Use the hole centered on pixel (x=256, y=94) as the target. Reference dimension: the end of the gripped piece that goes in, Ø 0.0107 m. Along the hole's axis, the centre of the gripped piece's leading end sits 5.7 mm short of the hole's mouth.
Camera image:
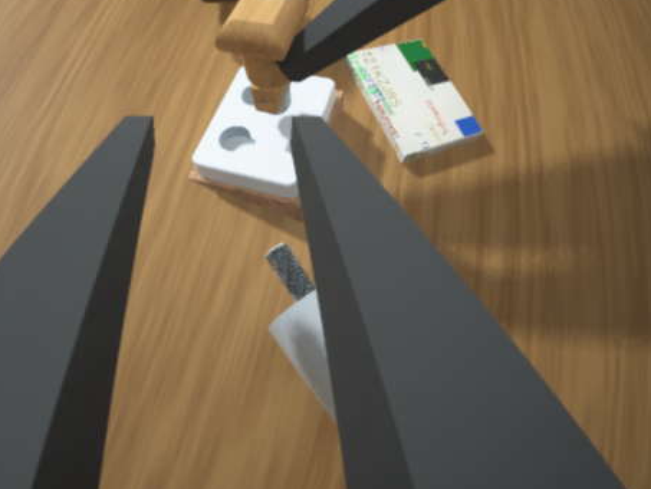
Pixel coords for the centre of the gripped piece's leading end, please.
[276, 105]

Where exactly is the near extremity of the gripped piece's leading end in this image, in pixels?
[278, 115]

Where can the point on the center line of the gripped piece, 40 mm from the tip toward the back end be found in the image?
[261, 10]

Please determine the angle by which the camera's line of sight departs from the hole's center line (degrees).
44.3°

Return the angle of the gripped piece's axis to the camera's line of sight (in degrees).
43.4°

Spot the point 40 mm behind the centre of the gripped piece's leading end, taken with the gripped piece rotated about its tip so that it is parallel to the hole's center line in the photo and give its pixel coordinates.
[259, 11]

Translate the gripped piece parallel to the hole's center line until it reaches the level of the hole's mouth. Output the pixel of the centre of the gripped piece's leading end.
[278, 116]

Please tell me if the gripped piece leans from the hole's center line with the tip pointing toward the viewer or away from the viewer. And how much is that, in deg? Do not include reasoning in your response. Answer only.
Toward, 0.6°

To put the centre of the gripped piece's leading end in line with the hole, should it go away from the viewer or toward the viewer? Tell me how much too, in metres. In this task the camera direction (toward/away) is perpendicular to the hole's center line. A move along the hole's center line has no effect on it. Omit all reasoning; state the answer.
Away, 0.0124 m

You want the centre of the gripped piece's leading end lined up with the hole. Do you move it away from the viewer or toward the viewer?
Away
